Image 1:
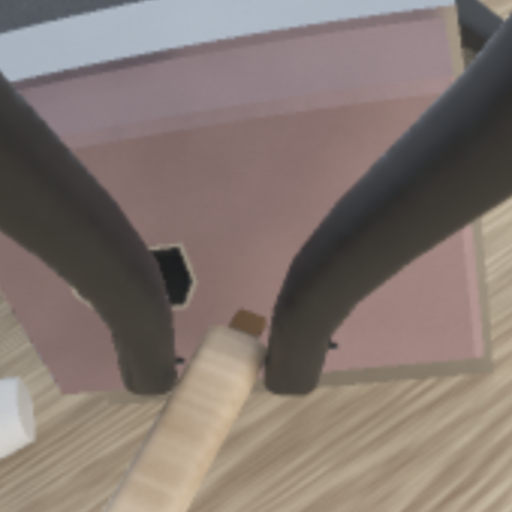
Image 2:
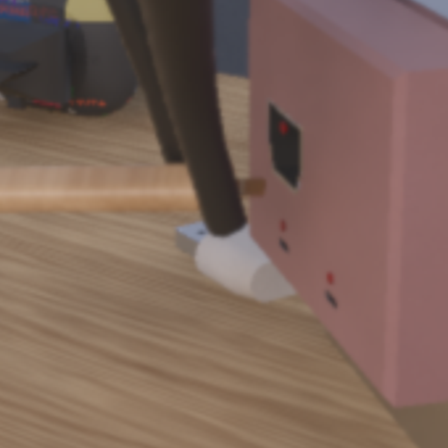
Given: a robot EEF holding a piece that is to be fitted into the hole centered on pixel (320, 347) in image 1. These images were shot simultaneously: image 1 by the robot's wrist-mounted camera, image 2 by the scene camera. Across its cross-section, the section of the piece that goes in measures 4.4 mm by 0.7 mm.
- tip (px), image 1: (253,314)
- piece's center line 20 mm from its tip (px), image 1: (185,436)
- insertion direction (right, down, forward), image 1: [0.10, -0.77, 0.63]
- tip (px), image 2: (265,187)
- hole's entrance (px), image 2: (331,299)
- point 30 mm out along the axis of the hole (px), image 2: (147,319)
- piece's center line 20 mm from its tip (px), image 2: (139,188)
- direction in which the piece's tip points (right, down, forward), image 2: [0.97, -0.01, -0.23]
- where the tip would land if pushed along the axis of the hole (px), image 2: (322,181)
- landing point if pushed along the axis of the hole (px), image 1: (258,265)
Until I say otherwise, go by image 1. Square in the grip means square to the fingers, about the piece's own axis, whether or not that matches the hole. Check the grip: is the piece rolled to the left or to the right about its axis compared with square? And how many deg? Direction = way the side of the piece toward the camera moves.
Hard to tell from this view: probably between 15 degrees left and 14 degrees right. I'd look again from closer, or from another side.
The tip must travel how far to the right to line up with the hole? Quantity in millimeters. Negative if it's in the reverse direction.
9.7
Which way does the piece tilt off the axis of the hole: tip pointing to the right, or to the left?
right
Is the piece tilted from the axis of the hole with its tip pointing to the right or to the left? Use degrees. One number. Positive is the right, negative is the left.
20
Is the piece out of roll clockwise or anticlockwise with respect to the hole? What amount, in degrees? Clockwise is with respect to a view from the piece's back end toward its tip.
Can't tell exactly from this view: somewhere between 24 degrees clockwise and 5 degrees anticlockwise. A closer look or another angle would help.
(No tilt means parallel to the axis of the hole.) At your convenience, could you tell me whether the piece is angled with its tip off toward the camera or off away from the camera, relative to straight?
Toward
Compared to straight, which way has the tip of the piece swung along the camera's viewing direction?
Toward the camera
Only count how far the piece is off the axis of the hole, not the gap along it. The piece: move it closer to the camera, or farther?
Farther
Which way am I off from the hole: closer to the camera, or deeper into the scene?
Closer to the camera.
